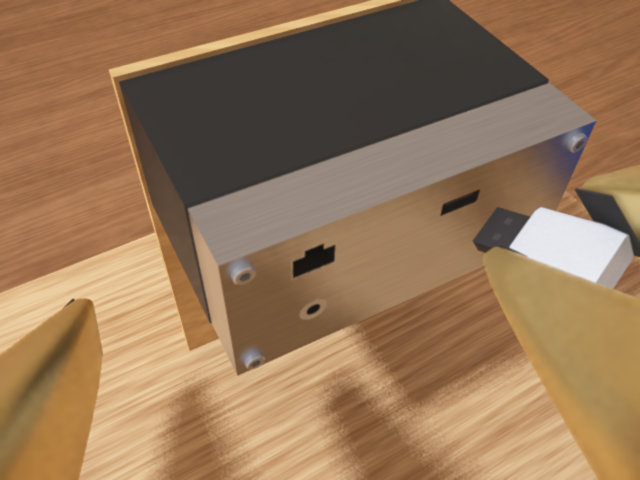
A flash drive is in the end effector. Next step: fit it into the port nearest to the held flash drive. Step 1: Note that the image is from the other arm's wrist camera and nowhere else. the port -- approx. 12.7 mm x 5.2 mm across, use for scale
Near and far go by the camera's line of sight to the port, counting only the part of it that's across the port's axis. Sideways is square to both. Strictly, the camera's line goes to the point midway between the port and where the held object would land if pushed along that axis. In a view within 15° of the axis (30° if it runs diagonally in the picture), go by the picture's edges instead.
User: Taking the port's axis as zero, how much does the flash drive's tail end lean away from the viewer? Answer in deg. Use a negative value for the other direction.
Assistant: -11

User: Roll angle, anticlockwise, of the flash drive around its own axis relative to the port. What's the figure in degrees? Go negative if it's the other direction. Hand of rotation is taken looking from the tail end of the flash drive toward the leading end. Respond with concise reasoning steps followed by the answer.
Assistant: Across its leading end, its midline runs from [474, 245] to [499, 211]
Matched to the port, that would run from [472, 238] to [501, 218]
So it's rolled about 24° anticlockwise
=> 24

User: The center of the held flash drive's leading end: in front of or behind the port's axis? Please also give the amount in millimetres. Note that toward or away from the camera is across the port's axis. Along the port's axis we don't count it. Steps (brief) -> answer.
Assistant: Leading end at [487, 228], port at [460, 202]
Gap along the axis ≈ 11.7 mm
Pushed straight in, it lands at [460, 199]
Its miss has a component of 1.8 px toward the viewer
Scale that way ≈ 1.79 px/mm
Offset = 1.8 / 1.79 = 1.0 mm
=> In front, 1.0 mm

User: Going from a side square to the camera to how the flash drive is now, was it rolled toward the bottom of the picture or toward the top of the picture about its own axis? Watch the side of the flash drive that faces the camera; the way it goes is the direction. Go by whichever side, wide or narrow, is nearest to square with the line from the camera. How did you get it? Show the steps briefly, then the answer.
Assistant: Across its leading end, its midline runs from [474, 245] to [499, 211]
Square to the camera, that would run from [479, 249] to [494, 206]
So it's rolled about 28° toward the top of the picture
=> Up

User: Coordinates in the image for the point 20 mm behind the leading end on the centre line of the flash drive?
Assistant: [555, 250]

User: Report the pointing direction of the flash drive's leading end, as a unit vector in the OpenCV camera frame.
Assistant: [-0.62, -0.28, 0.73]
